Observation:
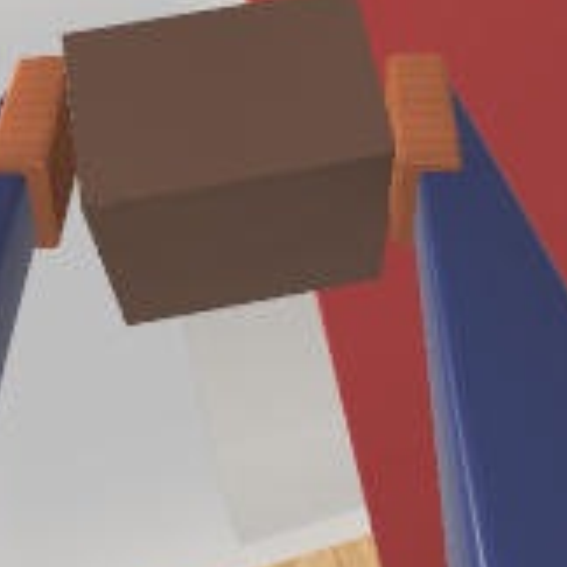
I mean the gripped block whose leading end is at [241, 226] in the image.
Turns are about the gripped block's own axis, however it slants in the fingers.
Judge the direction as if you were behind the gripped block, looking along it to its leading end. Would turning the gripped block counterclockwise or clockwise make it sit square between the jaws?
clockwise
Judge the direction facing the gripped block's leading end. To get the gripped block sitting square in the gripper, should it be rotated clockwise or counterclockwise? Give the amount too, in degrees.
counterclockwise, 11°
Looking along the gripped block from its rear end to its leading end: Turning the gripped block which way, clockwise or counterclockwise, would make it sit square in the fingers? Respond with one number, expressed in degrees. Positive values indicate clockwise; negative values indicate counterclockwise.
11
